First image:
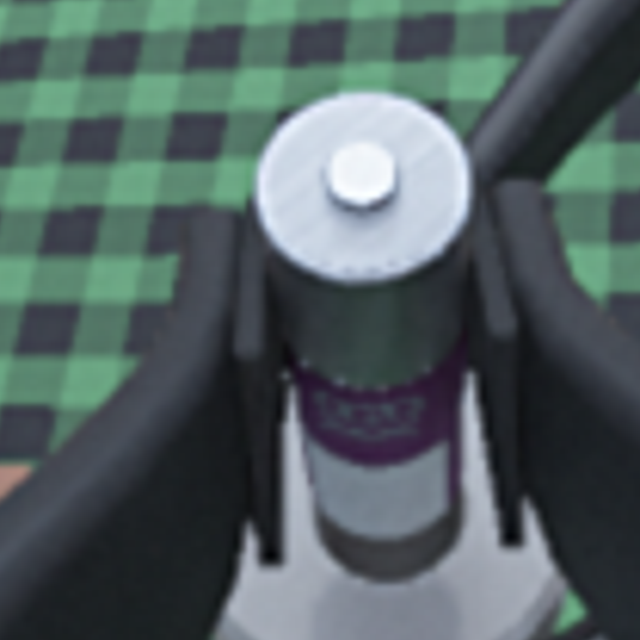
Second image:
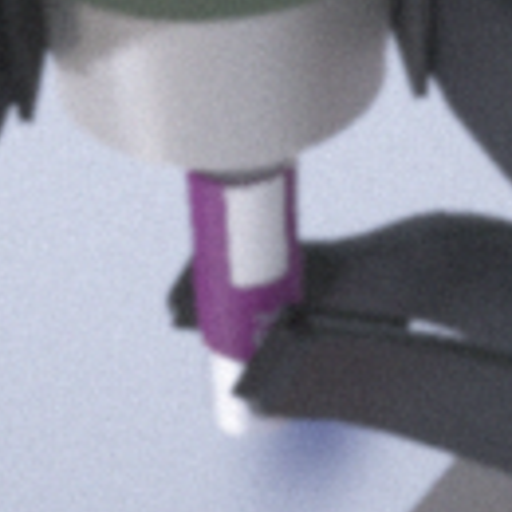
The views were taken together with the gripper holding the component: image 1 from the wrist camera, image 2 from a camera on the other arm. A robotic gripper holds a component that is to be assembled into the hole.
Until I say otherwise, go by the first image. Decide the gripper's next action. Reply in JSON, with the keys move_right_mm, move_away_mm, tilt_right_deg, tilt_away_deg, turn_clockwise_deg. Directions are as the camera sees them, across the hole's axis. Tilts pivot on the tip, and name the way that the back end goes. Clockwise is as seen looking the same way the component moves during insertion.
{"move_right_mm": 0.0, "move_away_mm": 0.0, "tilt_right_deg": 0, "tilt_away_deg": 0, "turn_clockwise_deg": 0}
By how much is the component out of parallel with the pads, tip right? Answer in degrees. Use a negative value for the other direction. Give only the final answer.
0.0
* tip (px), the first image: (385, 464)
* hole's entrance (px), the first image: (389, 509)
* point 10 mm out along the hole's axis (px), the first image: (386, 471)
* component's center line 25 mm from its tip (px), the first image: (376, 345)
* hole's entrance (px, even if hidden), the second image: (236, 72)
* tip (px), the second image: (240, 147)
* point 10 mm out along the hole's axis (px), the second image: (240, 137)
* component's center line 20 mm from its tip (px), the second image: (247, 262)
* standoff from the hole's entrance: 11.6 mm
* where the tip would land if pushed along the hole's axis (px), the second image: (236, 72)
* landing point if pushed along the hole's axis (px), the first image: (388, 509)
